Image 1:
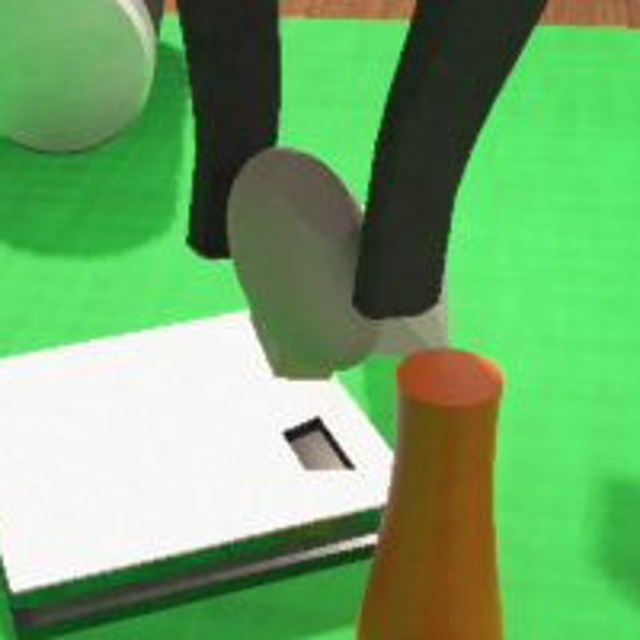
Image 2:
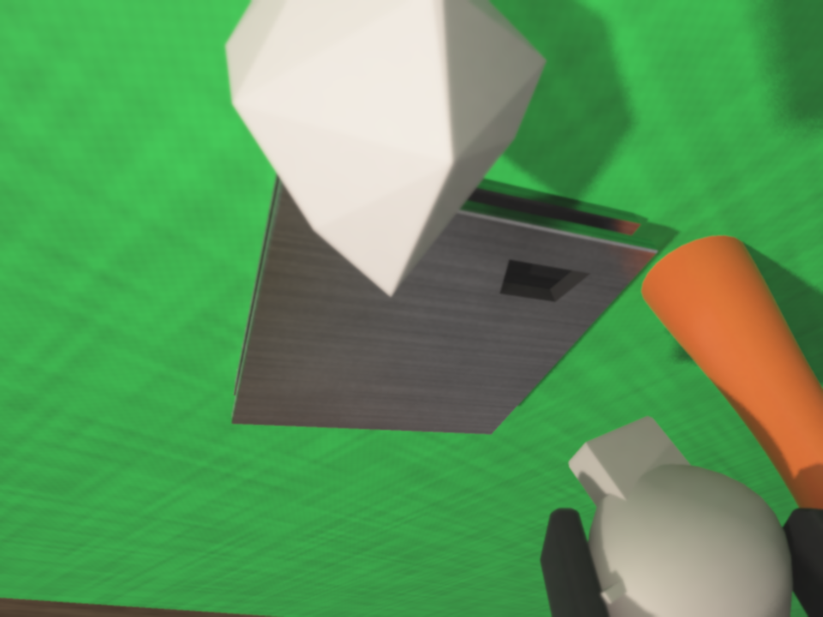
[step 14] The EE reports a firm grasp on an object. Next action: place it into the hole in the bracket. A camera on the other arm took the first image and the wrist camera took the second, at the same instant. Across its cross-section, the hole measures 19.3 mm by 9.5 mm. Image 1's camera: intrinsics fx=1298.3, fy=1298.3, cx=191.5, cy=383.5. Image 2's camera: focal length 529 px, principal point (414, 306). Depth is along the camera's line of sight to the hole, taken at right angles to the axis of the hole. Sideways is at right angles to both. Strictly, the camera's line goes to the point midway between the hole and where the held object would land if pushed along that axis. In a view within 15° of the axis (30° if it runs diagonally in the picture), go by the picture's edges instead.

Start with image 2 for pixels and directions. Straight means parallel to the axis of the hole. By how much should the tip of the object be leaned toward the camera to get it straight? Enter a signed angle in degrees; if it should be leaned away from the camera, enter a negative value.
-13°
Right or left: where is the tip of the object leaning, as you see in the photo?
left
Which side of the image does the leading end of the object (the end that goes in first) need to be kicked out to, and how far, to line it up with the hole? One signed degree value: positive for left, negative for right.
-15°
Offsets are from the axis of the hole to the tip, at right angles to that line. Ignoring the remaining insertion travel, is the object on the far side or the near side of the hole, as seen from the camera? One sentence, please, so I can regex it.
It is on the far side.
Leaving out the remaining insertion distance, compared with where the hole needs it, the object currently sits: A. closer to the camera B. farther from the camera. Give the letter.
B
